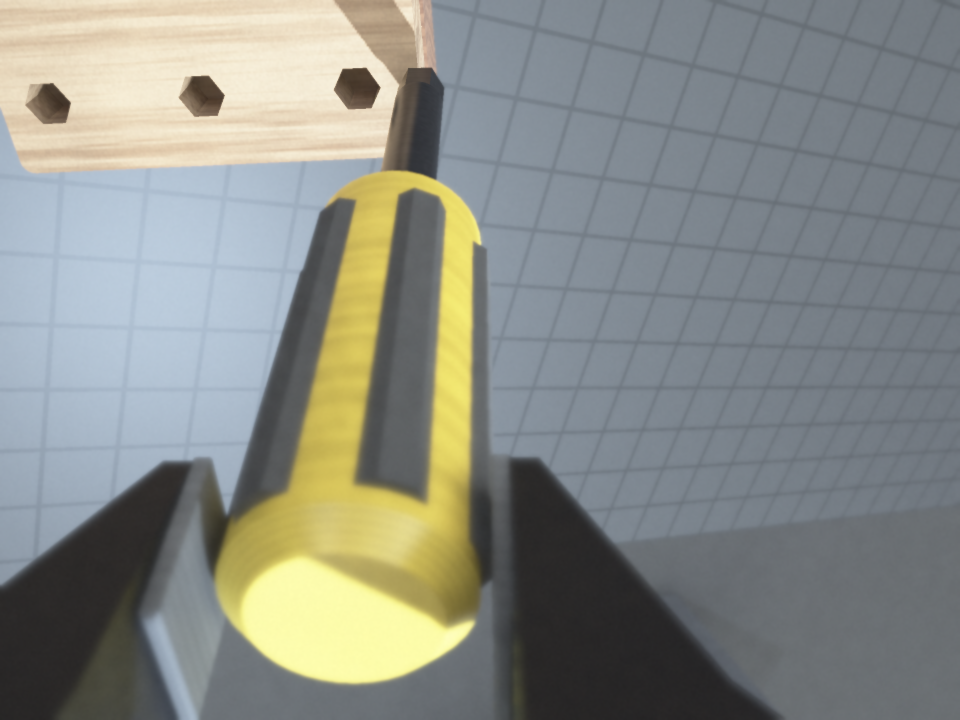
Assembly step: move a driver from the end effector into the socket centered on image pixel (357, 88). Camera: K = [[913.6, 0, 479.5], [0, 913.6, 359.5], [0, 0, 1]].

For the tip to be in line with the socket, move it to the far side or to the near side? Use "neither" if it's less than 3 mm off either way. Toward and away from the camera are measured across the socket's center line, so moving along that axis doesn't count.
far side
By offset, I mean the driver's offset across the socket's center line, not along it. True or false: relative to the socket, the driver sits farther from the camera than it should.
False
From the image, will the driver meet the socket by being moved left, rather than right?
Yes
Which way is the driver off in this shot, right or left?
It's off to the right.
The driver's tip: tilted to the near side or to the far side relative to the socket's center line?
near side
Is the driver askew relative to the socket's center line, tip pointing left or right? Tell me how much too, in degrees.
1.2 degrees left
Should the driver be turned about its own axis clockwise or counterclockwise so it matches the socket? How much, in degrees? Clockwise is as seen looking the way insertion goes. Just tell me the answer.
2.2 degrees counterclockwise
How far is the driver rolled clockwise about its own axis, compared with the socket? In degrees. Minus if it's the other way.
2.2
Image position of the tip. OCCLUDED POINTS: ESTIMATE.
(421, 86)
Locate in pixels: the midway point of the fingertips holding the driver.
(359, 511)
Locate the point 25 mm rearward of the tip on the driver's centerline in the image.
(414, 136)
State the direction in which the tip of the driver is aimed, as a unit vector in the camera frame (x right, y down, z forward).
[0.00, -0.60, 0.80]
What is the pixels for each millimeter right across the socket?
4.9
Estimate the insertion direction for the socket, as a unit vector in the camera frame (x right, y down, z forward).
[0.01, -0.57, 0.82]
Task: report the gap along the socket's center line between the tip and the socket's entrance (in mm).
2.6
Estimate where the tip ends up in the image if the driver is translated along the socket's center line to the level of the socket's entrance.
(422, 82)
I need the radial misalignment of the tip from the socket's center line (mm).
13.6
